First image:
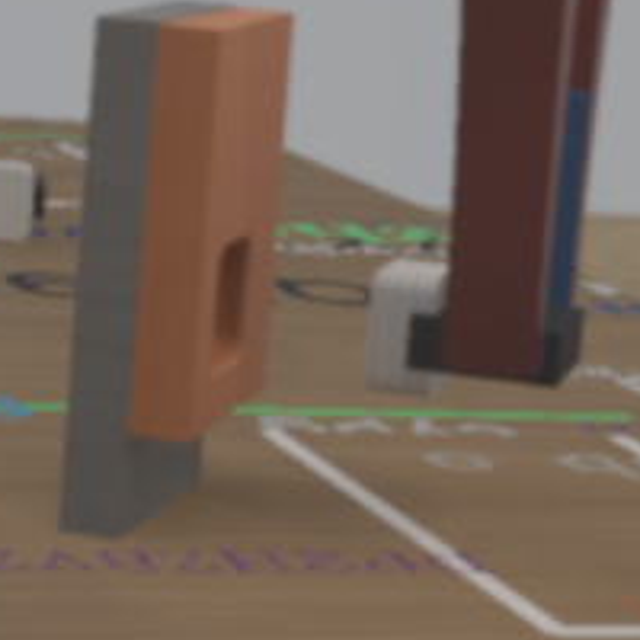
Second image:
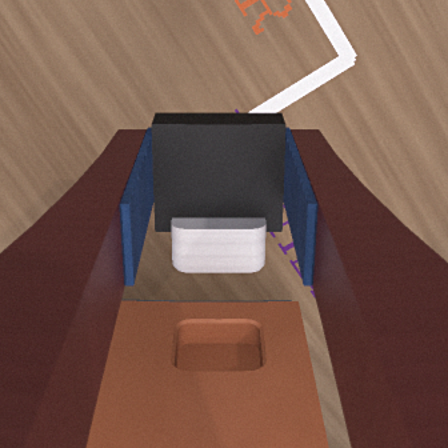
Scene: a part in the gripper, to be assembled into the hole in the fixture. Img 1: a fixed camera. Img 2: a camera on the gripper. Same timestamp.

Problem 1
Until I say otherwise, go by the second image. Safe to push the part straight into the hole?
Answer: Yes. It's lined up and straight, so push it straight in.

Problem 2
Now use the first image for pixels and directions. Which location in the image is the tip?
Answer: (379, 323)

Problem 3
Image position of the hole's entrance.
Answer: (231, 304)

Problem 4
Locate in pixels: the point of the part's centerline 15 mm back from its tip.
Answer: (479, 336)

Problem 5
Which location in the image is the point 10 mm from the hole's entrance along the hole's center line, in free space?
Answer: (295, 312)

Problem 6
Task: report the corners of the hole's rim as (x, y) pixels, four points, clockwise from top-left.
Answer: (220, 251), (251, 236), (241, 355), (211, 375)

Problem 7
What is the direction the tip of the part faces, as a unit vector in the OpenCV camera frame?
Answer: [-0.94, -0.10, 0.32]

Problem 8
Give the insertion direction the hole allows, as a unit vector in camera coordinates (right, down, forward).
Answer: [-0.94, -0.10, 0.32]

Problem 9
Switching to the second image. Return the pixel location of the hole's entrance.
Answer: (218, 343)

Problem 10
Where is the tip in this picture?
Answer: (218, 252)

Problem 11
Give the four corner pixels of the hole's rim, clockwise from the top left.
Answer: (178, 320), (259, 320), (263, 368), (173, 368)

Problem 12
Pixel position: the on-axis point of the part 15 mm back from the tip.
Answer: (218, 184)

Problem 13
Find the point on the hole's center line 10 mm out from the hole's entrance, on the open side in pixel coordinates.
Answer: (218, 305)

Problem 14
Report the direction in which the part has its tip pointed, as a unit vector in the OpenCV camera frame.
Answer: [0.00, 0.97, 0.23]

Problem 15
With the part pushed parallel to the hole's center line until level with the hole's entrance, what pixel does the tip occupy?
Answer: (218, 343)

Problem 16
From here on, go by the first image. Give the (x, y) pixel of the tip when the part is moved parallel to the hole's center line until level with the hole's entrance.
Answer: (231, 304)
